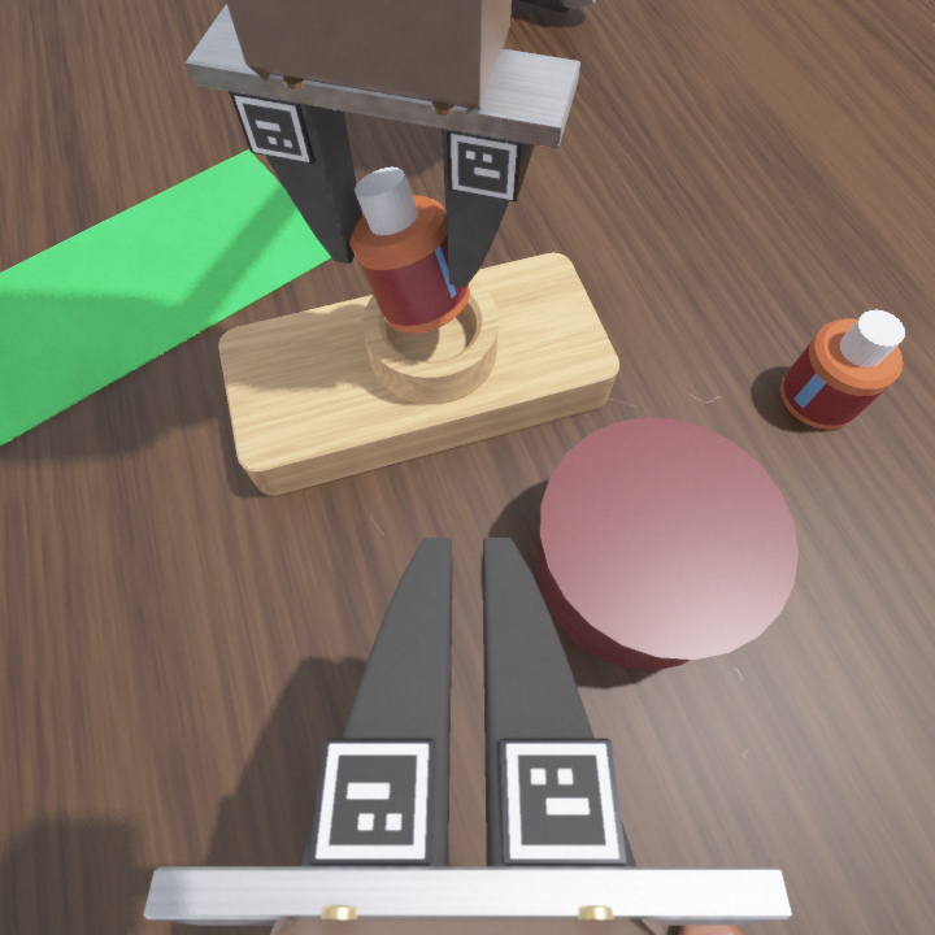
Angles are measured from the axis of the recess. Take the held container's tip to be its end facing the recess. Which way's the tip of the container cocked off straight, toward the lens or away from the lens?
Toward
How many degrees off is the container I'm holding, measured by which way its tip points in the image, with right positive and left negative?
14°
